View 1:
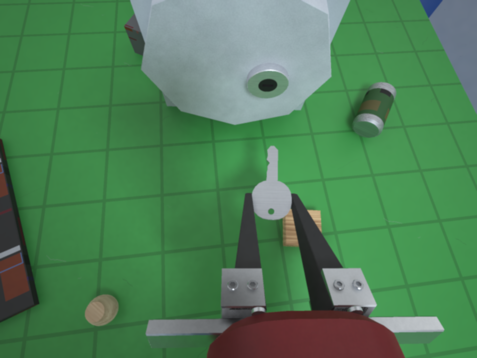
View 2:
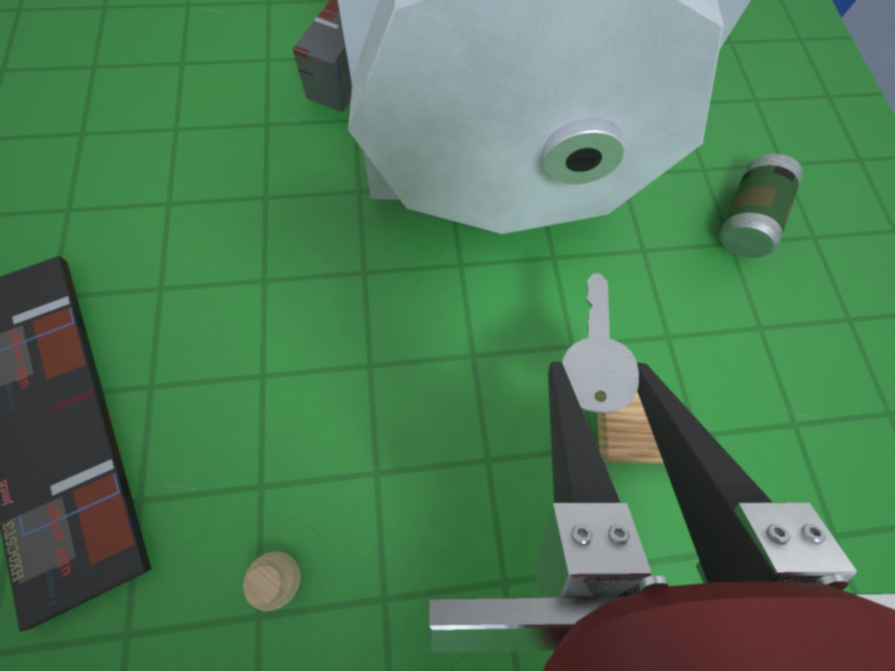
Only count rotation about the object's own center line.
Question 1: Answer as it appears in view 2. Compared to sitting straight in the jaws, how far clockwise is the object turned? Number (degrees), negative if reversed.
-9

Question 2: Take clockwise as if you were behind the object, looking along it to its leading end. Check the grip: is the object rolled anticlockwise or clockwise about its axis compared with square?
Anticlockwise
